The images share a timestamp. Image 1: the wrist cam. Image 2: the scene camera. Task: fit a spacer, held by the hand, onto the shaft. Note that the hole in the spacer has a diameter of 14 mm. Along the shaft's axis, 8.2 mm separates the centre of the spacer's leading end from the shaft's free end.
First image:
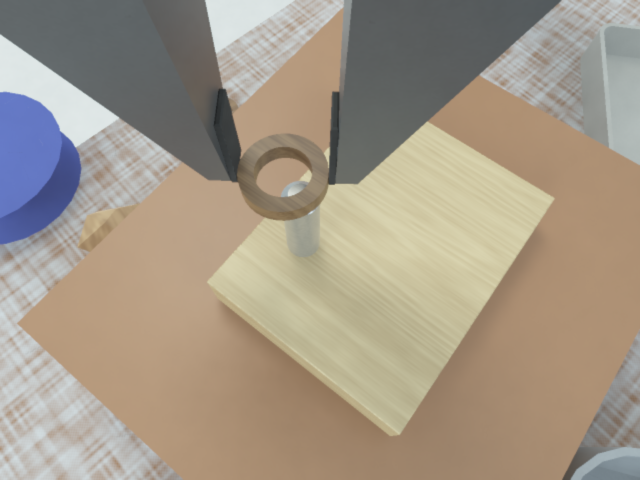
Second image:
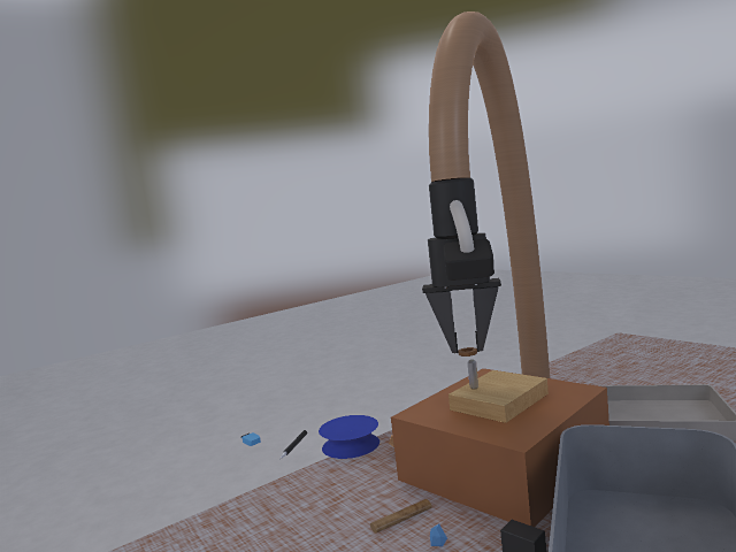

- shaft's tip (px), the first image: (300, 194)
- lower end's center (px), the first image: (284, 181)
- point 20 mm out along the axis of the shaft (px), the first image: (297, 152)
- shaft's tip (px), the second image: (471, 360)
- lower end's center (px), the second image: (467, 353)
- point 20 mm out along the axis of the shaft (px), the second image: (470, 343)
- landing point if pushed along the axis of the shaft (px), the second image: (468, 360)
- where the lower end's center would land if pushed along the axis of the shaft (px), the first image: (286, 197)
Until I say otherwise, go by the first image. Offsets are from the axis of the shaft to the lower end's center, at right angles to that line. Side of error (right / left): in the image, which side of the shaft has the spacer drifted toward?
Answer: Left
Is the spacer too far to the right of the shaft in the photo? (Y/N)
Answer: N
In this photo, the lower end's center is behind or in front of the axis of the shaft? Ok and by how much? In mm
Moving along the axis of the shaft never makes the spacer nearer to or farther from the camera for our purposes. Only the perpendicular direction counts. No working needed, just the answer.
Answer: 0 mm
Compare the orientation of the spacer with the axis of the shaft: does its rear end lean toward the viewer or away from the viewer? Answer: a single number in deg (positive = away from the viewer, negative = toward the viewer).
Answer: 1
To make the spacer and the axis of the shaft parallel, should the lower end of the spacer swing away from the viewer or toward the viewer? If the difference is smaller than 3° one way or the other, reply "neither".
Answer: neither
